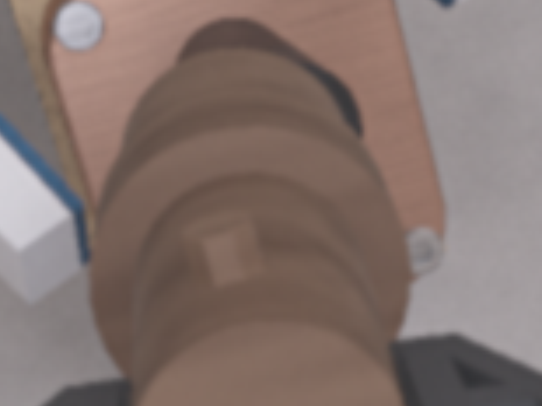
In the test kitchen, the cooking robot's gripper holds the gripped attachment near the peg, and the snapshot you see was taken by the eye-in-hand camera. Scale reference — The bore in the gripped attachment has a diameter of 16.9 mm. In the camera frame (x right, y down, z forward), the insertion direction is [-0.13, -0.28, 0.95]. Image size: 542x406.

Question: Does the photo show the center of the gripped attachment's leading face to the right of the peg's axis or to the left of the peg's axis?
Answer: Left
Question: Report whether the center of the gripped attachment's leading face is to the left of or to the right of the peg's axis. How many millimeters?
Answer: 8 mm left
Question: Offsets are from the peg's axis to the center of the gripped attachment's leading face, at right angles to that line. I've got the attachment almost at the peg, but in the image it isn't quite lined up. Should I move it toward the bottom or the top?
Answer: top
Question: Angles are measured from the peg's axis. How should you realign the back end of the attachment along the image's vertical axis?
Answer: Tilt it up
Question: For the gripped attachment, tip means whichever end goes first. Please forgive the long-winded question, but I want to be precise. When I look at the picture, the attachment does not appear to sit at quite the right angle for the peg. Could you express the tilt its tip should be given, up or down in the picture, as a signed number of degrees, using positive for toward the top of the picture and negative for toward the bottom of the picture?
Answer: -4.2°
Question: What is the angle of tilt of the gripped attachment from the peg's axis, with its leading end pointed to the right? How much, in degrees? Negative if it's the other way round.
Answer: 7.3
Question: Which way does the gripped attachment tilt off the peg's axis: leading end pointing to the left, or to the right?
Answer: Right
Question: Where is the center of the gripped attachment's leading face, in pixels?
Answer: [234, 161]
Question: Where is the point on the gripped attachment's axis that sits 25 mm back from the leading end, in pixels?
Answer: [243, 233]
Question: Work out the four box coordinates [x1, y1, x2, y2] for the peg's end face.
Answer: [241, 82, 349, 191]
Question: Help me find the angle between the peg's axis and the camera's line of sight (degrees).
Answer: 15.5
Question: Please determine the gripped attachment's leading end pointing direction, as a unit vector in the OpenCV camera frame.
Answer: [0.00, -0.35, 0.94]
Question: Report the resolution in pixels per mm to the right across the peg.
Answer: 8.8
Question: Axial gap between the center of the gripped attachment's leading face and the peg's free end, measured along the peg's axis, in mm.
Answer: 8 mm
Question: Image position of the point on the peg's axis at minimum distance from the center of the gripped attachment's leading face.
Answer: [309, 150]
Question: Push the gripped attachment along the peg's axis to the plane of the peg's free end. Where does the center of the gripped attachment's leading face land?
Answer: [223, 147]
